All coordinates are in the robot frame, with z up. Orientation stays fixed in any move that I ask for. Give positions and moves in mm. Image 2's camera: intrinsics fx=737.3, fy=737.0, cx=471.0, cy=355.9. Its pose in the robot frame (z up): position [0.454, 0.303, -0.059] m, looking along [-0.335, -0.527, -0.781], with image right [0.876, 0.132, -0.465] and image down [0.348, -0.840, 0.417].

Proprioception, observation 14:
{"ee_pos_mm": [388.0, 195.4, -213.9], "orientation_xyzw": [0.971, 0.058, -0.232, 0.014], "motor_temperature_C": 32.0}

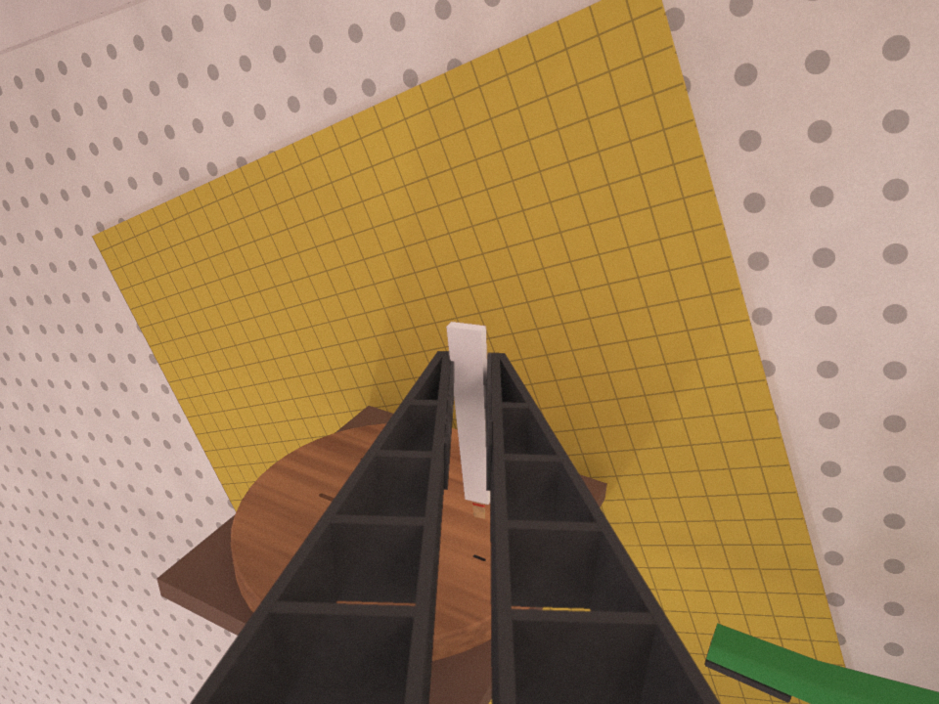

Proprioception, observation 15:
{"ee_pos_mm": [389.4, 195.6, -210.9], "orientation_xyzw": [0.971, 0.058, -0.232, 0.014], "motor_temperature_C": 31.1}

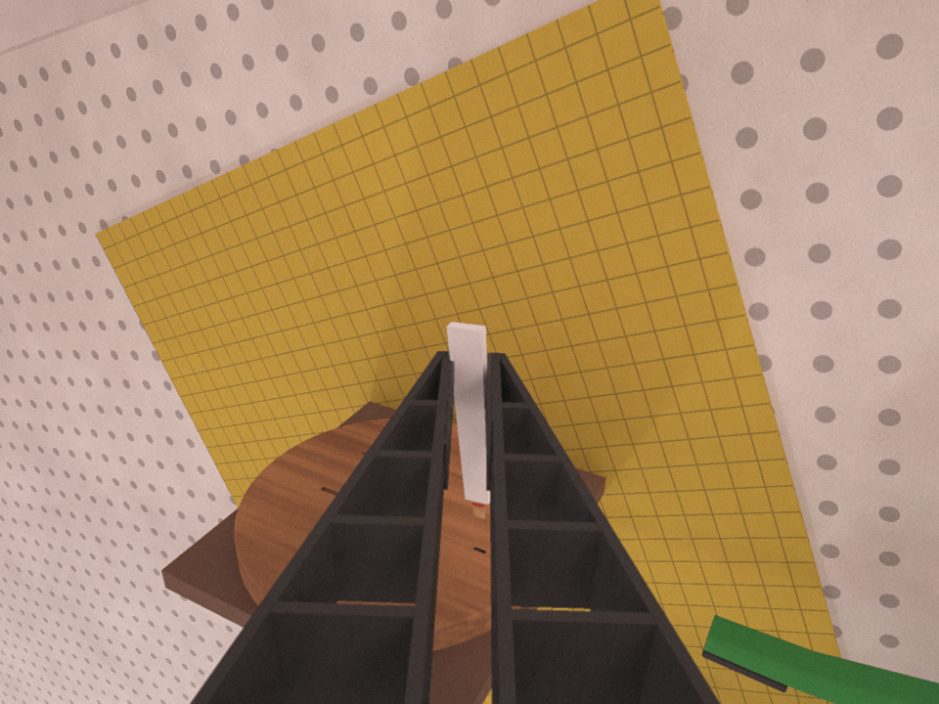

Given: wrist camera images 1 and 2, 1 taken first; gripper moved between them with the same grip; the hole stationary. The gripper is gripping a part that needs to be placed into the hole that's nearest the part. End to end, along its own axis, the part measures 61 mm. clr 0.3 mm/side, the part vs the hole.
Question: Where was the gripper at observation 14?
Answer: [388.0, 195.4, -213.9]
